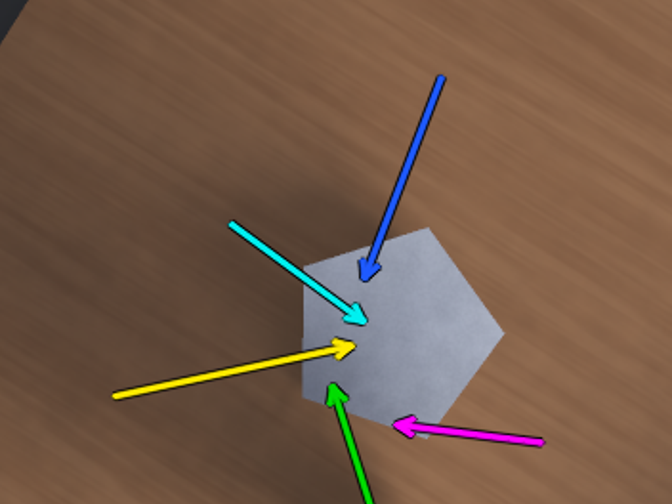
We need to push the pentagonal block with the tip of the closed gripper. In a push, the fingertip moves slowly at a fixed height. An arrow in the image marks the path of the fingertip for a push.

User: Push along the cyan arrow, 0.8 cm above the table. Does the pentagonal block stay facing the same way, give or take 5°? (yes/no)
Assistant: yes
